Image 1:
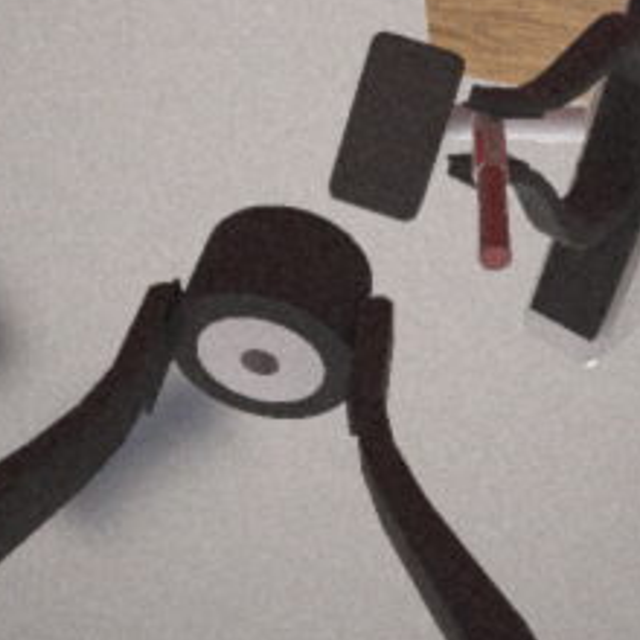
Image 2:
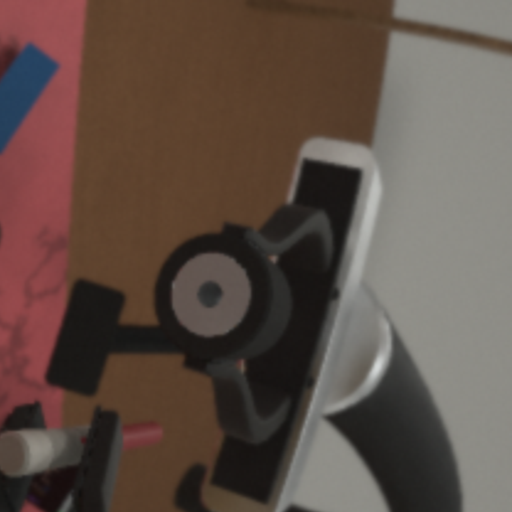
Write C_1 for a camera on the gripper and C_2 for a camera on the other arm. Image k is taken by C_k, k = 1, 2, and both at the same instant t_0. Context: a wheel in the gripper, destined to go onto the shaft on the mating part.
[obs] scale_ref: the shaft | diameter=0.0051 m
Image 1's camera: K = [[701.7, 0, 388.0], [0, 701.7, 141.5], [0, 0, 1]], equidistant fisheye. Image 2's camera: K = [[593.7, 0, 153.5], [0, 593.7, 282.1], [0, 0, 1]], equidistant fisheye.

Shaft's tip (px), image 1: [495, 259]
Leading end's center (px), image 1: [288, 269]
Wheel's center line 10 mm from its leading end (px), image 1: [274, 313]
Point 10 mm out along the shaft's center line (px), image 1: [497, 305]
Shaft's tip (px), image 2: [152, 432]
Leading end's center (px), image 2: [209, 294]
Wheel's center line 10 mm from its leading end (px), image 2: [224, 299]
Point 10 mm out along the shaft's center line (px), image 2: [170, 429]
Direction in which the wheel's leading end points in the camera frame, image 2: [-0.42, -0.14, -0.89]
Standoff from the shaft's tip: 0.3 mm
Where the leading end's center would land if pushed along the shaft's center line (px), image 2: [209, 294]
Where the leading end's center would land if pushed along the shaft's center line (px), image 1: [288, 268]
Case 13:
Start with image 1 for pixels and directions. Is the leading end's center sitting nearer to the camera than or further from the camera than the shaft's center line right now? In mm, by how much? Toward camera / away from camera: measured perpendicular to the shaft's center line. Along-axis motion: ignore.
7.6 mm further
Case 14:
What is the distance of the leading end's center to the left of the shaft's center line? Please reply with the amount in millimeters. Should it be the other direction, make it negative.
32.1
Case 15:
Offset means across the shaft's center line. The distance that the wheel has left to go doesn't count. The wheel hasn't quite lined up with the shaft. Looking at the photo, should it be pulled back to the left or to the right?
It should be pulled back to the right.
